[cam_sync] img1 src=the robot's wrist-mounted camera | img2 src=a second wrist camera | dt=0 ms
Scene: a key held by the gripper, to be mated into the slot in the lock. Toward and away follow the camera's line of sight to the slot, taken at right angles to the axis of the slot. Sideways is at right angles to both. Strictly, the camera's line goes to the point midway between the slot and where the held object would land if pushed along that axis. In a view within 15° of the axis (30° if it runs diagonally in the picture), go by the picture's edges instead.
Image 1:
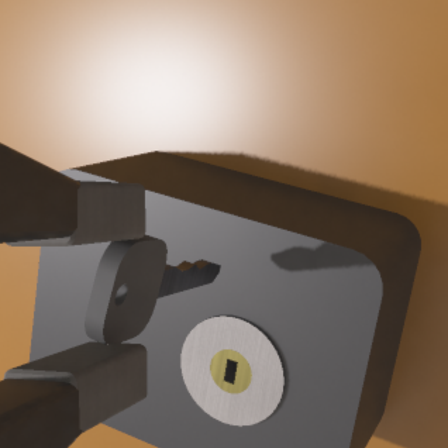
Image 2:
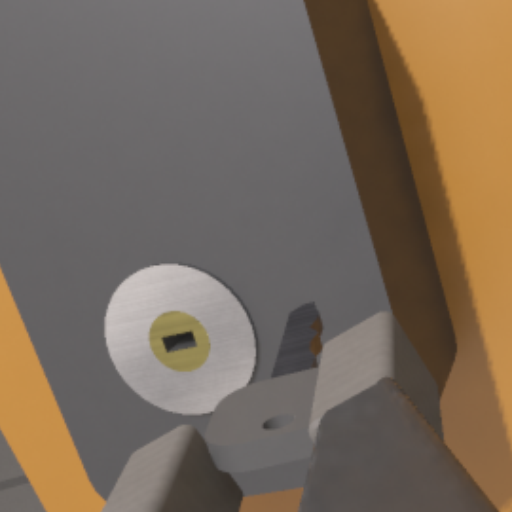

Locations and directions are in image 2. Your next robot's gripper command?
Swing the key's tail end 11° to the left, pivoting on its tip. Shift the key 29.1 mm to the left and 12.0 mm toward the bottom of the picture. Then guide it straight in.
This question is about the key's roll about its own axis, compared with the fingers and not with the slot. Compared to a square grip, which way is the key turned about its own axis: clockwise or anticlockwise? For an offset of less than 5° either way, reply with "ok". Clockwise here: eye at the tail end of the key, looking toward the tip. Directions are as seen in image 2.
Clockwise
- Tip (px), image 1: (215, 267)
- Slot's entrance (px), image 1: (230, 371)
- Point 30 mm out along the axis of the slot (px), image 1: (171, 423)
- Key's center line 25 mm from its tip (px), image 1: (169, 278)
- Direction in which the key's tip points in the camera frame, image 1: [0.30, 0.03, 0.95]
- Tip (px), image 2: (311, 310)
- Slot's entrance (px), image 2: (179, 341)
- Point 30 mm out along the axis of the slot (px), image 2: (106, 406)
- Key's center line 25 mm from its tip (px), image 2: (298, 365)
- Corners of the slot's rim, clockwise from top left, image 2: (161, 337), (192, 330), (197, 346), (166, 352)
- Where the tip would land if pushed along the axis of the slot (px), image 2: (329, 289)
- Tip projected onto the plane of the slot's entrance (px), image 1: (237, 255)
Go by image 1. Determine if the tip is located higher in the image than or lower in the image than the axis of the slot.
Higher
